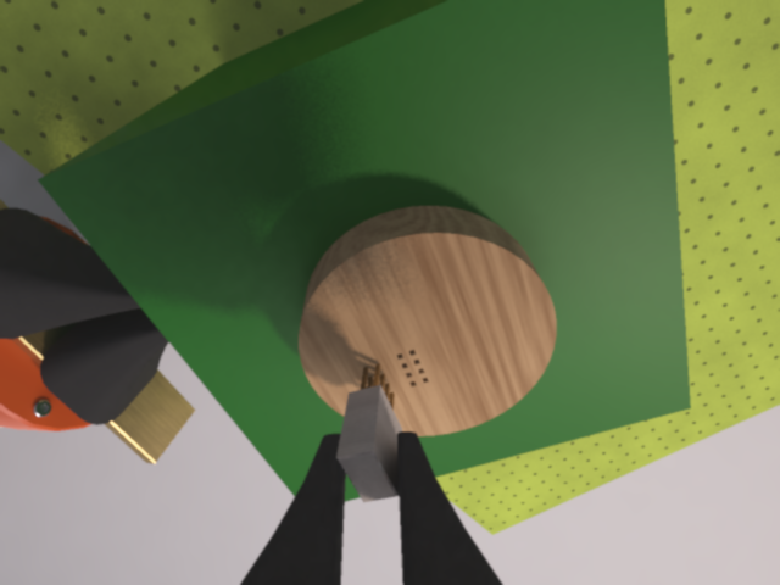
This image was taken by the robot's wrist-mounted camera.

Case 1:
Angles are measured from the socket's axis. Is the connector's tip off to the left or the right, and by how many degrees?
The right, 5°
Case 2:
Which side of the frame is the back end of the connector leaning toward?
Left
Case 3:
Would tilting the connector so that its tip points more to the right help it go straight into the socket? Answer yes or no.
no
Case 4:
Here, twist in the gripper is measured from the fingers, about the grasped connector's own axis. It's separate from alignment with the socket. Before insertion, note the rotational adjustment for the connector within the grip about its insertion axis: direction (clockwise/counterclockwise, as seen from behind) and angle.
Clockwise, 20°
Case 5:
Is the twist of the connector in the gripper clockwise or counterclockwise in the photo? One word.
counterclockwise
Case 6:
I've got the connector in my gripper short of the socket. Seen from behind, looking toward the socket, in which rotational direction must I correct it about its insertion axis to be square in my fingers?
Clockwise
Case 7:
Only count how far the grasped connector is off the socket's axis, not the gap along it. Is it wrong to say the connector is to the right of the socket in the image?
Yes
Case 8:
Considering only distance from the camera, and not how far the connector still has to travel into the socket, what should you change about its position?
Move it closer to the camera
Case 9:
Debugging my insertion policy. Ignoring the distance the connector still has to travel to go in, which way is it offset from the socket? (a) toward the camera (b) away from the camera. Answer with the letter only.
b
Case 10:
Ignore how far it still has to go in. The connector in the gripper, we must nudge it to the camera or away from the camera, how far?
To the camera, 2.2 mm.
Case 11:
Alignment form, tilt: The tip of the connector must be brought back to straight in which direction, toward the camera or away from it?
The tip must be brought back 2° toward the camera.
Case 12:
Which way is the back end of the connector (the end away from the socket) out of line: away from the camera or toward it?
Toward it
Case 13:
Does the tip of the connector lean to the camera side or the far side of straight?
It leans to the far side, by 2°.
